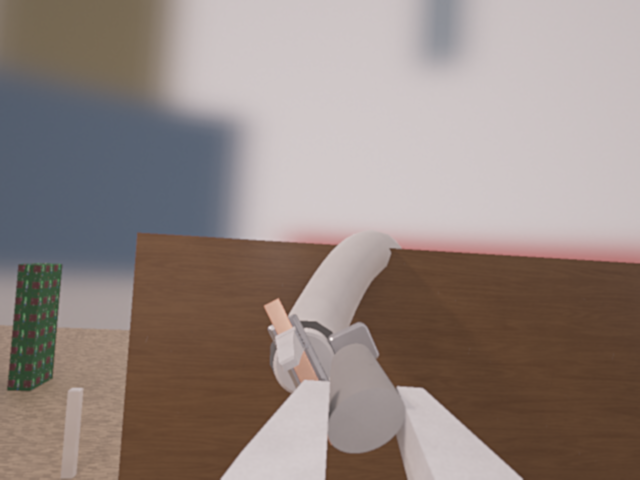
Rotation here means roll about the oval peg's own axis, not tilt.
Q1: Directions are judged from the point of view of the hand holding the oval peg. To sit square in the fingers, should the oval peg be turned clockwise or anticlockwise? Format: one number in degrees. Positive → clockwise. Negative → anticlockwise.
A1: 30
